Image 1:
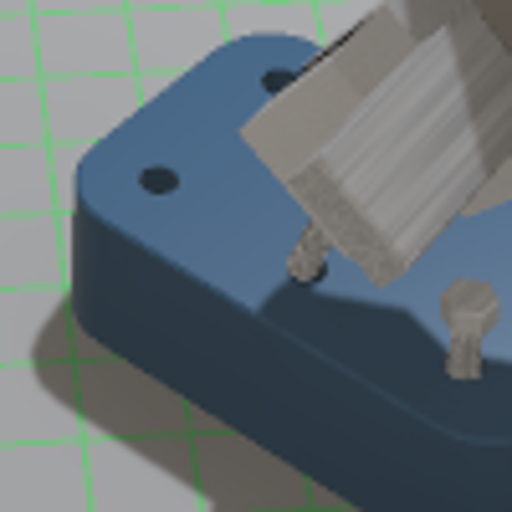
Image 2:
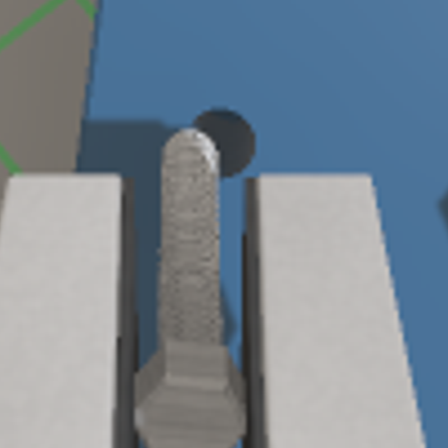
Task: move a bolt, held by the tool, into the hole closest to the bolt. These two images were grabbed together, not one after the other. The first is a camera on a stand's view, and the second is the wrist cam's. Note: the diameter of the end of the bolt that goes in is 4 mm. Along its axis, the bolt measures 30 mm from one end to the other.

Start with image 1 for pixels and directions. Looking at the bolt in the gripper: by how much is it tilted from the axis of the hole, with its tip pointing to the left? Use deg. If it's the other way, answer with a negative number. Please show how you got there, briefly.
Tip at (300, 268)
10 mm back along its center line: (328, 218)
If it were straight, that would be at (304, 209)
The difference has a component of 24.6 px to the right
At about 8.12 px/mm, that's 24.6 / 8.12 = 3.0 mm
Its rear end leans asin(3.0 / 10) = 17° that way, so its tip points to the left
So: 17

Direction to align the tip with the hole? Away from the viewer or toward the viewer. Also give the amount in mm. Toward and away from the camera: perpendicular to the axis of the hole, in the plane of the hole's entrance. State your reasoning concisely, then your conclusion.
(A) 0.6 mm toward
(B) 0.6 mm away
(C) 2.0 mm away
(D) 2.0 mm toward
Image 1: tip at (300, 268), hole at (307, 270)
Image 2: tip at (189, 152), hole at (220, 143)
Let g be the gap along the axis, d the offset away from image 1's camera, and s the offset to the right in image 1
s ≈ -0.9 mm
In image 1 it looks 0.1 mm out along the axis: 0.72 g + 0.7 d = 0.1
In image 2 it looks 1.1 mm out along the axis: 0.24 g - 0.64 d + 0.73 s = 1.1
Solving: g = 2.1 mm, d = -2.0 mm
So: C

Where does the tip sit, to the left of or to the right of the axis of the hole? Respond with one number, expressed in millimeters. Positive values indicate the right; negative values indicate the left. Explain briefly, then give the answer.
Tip at (300, 268), hole at (307, 270)
Gap along the axis ≈ 2.1 mm
Pushed straight in, it lands at (299, 280)
Its miss has a component of 6.9 px to the left
Scale that way ≈ 7.99 px/mm
Offset = 6.9 / 7.99 = 0.9 mm
So: -0.9
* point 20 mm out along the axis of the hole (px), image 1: (315, 150)
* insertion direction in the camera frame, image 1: [-0.03, 0.85, 0.53]
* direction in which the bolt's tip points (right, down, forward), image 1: [-0.33, 0.74, 0.59]
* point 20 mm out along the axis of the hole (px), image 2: (202, 218)
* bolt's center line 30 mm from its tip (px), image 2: (190, 426)
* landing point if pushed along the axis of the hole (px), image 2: (191, 145)

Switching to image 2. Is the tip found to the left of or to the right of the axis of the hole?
left

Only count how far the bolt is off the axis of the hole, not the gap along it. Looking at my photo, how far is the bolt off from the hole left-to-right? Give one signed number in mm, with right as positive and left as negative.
-2.1 mm
